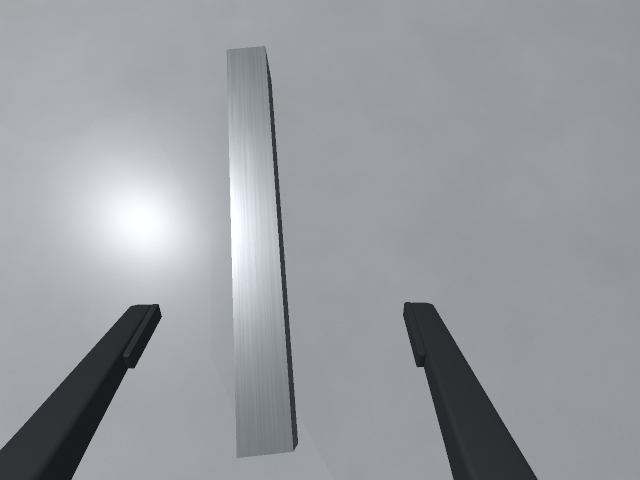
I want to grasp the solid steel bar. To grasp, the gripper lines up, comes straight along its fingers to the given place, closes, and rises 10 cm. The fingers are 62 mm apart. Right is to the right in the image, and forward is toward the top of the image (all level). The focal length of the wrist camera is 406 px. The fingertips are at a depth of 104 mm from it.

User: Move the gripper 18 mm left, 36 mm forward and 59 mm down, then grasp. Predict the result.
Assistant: It's held firmly, and lifts cleanly.
